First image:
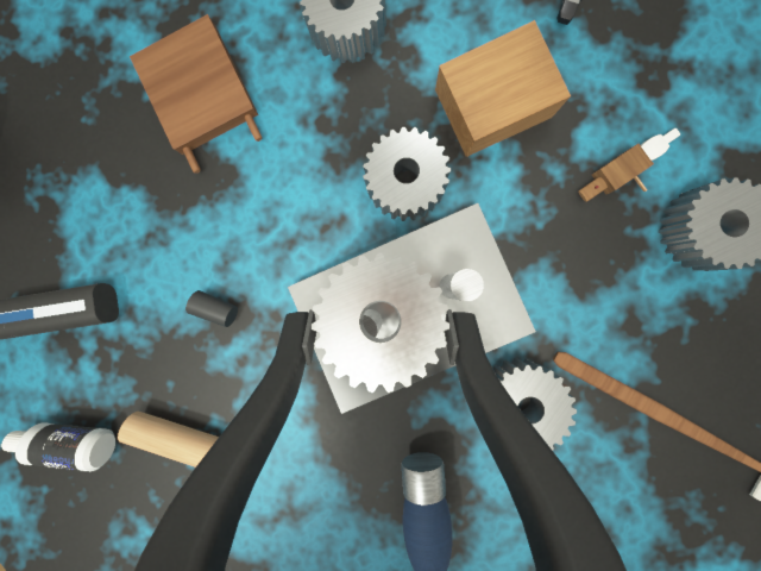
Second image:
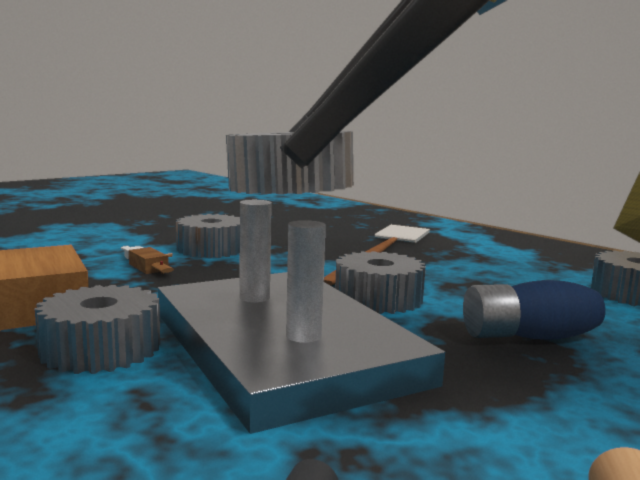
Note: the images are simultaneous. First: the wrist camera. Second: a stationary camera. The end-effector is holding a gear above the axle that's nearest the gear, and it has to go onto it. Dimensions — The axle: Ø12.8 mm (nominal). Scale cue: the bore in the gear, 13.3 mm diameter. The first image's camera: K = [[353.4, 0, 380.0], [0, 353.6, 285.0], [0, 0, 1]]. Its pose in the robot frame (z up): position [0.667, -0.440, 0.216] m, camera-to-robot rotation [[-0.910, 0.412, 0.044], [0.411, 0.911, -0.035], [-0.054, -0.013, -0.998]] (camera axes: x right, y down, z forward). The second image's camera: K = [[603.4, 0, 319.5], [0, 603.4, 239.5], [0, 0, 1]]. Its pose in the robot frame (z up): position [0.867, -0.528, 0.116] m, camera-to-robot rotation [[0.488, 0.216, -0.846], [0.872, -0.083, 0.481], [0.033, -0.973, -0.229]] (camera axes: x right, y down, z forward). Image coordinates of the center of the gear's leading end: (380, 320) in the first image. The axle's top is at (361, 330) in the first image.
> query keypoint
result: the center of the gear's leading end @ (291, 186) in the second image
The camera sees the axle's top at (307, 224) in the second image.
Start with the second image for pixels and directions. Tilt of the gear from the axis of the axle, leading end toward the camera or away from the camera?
toward

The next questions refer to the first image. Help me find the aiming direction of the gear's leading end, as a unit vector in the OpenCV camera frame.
[0.01, 0.07, 1.00]

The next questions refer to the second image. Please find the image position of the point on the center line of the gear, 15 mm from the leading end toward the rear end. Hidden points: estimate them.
(289, 143)

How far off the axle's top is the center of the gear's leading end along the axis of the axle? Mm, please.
11.5 mm

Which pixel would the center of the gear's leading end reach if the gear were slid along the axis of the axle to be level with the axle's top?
(290, 219)

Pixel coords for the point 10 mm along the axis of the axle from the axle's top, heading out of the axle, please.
(307, 195)

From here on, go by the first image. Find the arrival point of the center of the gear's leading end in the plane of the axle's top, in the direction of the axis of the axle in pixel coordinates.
(382, 317)

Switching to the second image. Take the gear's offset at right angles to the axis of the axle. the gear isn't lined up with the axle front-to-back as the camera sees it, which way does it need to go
forward, toward the camera

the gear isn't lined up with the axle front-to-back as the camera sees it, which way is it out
back, away from the camera
